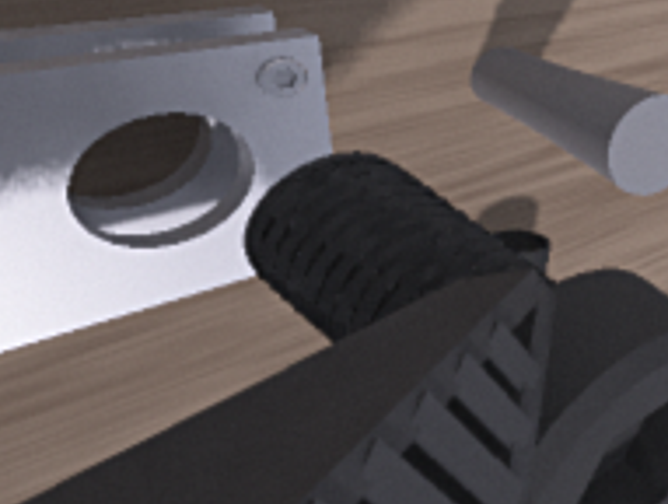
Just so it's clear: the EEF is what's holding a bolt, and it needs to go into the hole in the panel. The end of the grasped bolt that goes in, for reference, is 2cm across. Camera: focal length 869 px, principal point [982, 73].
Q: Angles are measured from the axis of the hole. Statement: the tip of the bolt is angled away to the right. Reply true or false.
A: false
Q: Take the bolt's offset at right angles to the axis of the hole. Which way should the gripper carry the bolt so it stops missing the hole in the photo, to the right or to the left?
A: It should carry it to the left.
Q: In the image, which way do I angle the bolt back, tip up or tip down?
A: Tip down
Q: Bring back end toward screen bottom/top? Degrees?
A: Toward screen top, 10°
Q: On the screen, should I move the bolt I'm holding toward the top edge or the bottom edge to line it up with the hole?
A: bottom
